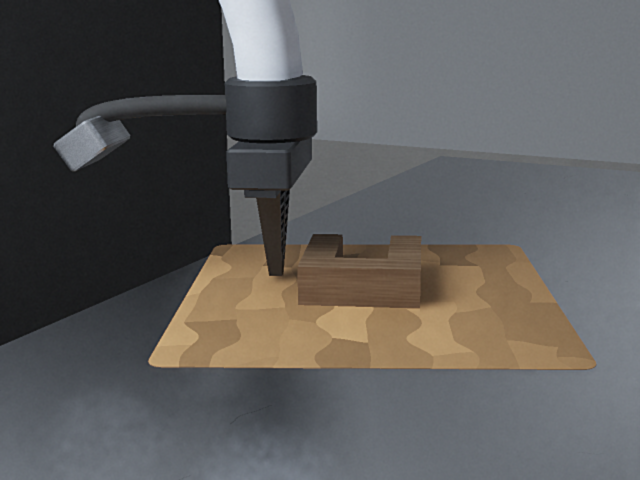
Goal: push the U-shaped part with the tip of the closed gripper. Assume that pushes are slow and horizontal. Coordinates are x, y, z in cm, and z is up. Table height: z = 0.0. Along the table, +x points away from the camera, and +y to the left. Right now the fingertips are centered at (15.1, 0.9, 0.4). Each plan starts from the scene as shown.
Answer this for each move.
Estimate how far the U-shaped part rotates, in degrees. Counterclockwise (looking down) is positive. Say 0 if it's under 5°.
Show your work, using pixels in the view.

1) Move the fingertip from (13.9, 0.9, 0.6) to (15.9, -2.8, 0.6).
Center of mass: (362, 271)
Path: (275, 277) to (325, 268)
Looking along the push, its line passes 4.1 cm left of the center of mass.
Pushing on the left turns it clockwise.
Answer: -15

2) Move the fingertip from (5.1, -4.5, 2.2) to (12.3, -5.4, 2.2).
Center of mass: (362, 271)
Path: (353, 296) to (361, 262)
The line of the push goes through the center of mass.
That leaves almost no lever to turn it.
Answer: 0

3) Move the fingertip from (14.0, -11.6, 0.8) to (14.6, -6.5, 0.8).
Center of mass: (362, 271)
Path: (443, 272) to (374, 270)
Looking along the push, its line passes 2.0 cm right of the center of mass.
Pushing on the right turns it counterclockwise.
Answer: 12

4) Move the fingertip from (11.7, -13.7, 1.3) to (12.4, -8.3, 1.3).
Center of mass: (362, 271)
Path: (477, 275) to (402, 273)
The line of the push goes through the center of mass.
That leaves almost no lever to turn it.
Answer: 0

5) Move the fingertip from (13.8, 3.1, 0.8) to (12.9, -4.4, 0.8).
Center of mass: (362, 271)
Path: (245, 275) to (348, 278)
Looking along the push, its line passes 0.1 cm left of the center of mass.
That leaves almost no lever to turn it.
Answer: 0

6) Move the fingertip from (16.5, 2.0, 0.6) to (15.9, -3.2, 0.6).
Center of mass: (362, 271)
Path: (263, 266) to (331, 268)
Looking along the push, its line passes 2.9 cm left of the center of mass.
Pushing on the left turns it clockwise.
Answer: -10
